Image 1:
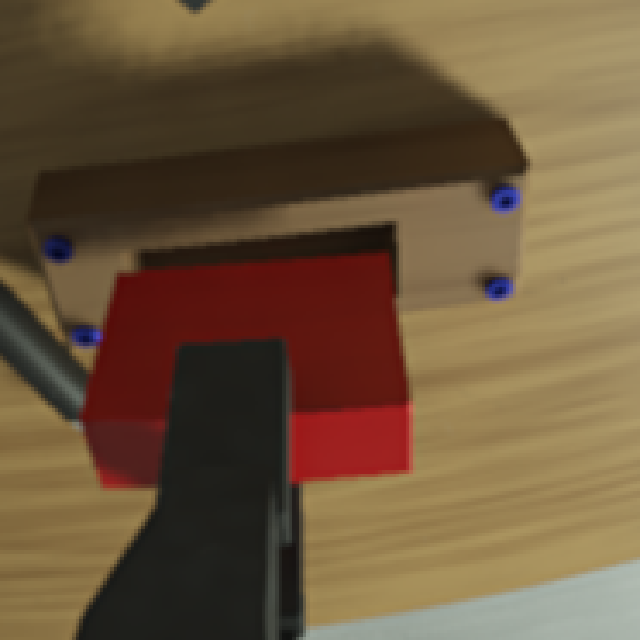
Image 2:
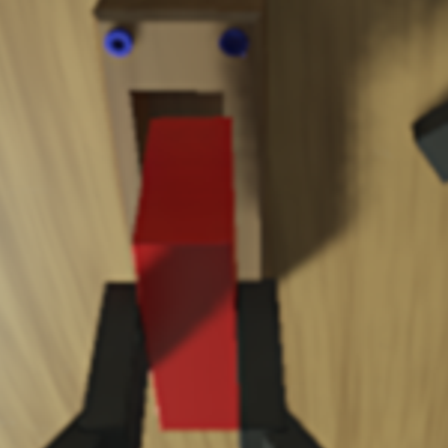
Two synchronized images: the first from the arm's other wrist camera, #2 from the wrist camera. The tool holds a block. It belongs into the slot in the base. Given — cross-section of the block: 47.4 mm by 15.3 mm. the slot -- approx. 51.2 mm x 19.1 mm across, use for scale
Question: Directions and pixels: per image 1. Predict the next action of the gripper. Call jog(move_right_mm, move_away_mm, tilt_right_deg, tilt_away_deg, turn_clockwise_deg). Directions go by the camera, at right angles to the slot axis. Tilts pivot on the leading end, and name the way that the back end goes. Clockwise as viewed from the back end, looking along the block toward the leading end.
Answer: jog(1.9, 4.4, 4, 5, 0)

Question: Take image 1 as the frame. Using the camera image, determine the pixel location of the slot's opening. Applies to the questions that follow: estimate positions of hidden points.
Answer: (264, 276)

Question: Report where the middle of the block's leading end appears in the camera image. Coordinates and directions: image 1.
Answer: (255, 297)

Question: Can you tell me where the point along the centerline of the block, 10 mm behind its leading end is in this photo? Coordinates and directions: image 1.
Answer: (253, 333)

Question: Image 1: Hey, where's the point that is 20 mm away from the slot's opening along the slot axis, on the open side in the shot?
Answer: (270, 352)

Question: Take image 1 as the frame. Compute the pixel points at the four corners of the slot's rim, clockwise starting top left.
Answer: (121, 252), (397, 220), (399, 297), (140, 326)

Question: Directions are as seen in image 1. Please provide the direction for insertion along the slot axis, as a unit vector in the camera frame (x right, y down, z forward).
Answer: [-0.09, -0.52, 0.85]

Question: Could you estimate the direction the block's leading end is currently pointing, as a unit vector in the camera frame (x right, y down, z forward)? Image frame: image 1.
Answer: [-0.01, -0.45, 0.89]

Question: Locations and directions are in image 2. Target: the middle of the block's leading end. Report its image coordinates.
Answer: (198, 216)

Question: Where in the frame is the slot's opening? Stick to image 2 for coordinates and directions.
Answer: (184, 189)

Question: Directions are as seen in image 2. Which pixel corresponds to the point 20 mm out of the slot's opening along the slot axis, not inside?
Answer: (171, 253)

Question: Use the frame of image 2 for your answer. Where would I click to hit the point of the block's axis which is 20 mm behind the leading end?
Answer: (195, 282)

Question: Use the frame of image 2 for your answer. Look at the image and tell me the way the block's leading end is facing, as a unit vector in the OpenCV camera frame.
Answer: [-0.01, -0.45, 0.89]

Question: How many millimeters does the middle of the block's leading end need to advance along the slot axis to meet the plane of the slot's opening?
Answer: 11 mm

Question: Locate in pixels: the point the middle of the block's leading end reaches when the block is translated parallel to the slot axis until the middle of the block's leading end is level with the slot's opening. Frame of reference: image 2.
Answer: (204, 184)

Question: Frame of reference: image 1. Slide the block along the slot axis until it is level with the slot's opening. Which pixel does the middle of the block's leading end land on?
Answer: (252, 259)

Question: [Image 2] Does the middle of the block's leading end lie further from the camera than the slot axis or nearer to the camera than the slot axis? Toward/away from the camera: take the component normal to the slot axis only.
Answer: nearer

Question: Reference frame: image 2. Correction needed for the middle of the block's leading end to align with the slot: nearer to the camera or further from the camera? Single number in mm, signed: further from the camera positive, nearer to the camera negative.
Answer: 3
